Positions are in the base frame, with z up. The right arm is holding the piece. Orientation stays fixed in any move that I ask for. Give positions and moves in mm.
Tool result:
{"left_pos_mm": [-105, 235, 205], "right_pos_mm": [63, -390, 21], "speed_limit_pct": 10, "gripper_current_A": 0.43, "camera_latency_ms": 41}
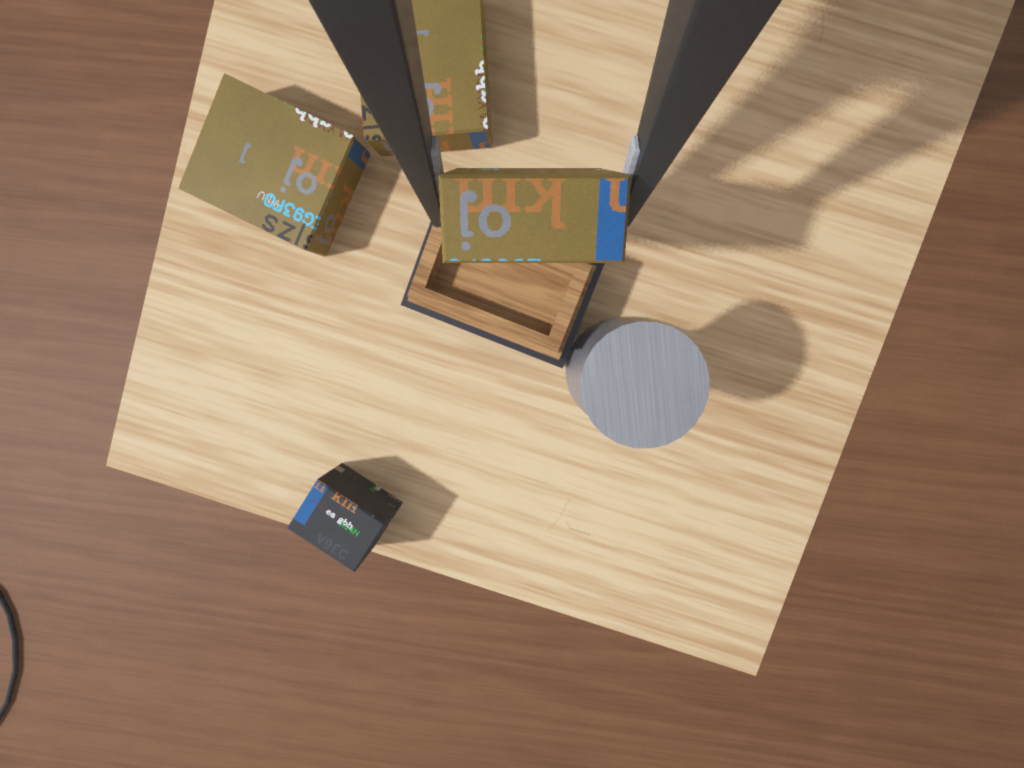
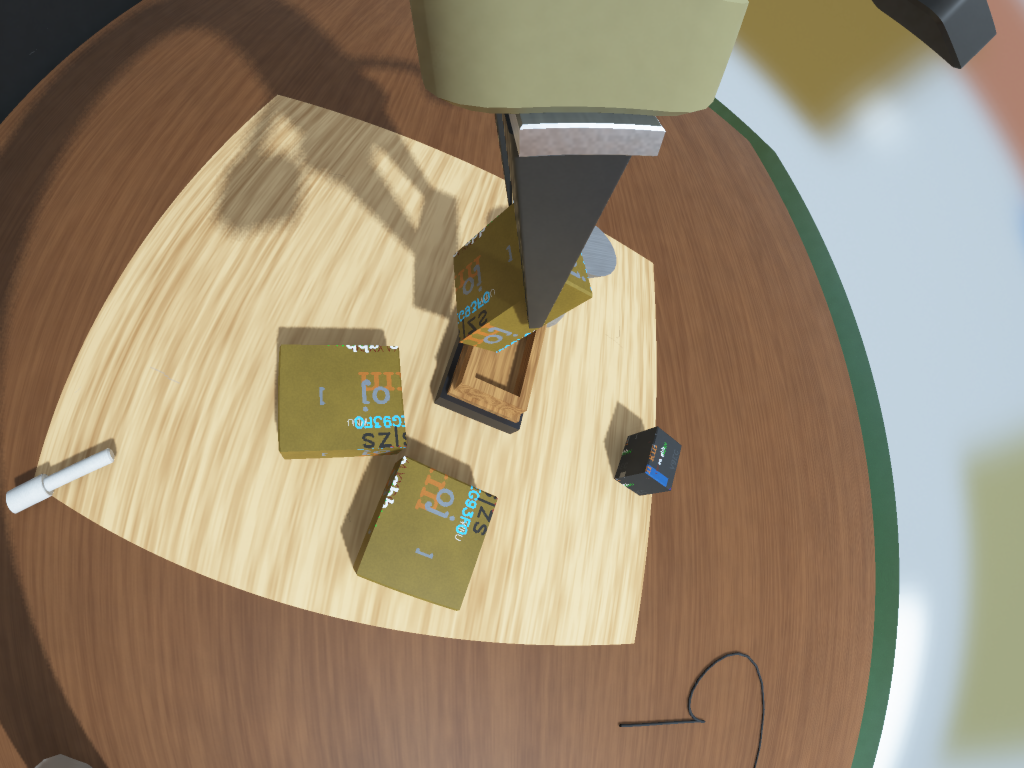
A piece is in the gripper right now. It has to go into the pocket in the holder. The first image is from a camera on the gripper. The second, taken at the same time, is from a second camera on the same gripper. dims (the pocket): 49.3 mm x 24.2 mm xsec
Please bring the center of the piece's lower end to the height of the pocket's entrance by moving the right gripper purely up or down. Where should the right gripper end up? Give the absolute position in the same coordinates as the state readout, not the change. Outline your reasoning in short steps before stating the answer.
Now at [63, -390, 21]
Move by [0, 0, -16]
x: 63 + 0 = 63
y: -390 + 0 = -390
z: 21 - 16 = 5
Final answer: [63, -390, 5]
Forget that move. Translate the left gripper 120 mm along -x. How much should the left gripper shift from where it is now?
[-120, 0, 0]
